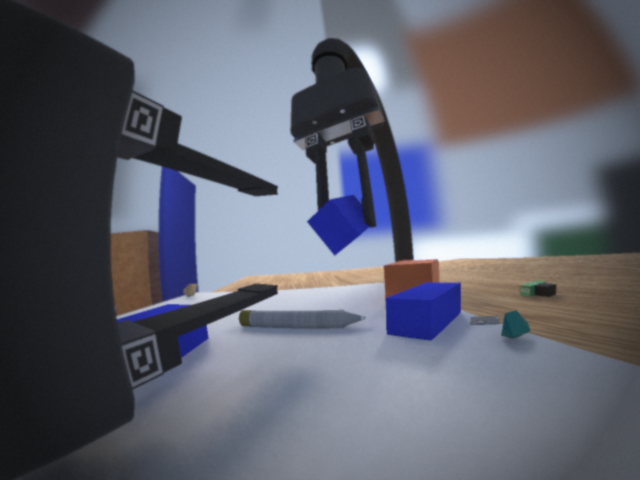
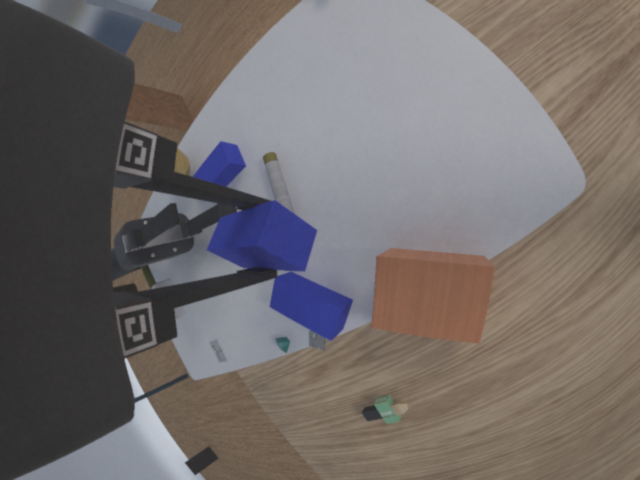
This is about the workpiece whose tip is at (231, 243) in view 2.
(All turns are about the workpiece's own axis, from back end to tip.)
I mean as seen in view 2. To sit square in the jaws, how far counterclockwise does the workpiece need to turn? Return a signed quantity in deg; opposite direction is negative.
+26
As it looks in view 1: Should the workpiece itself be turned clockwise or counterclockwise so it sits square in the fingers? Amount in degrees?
26° clockwise
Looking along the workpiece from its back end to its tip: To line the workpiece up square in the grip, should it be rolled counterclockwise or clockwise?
counterclockwise
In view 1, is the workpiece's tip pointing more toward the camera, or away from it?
toward
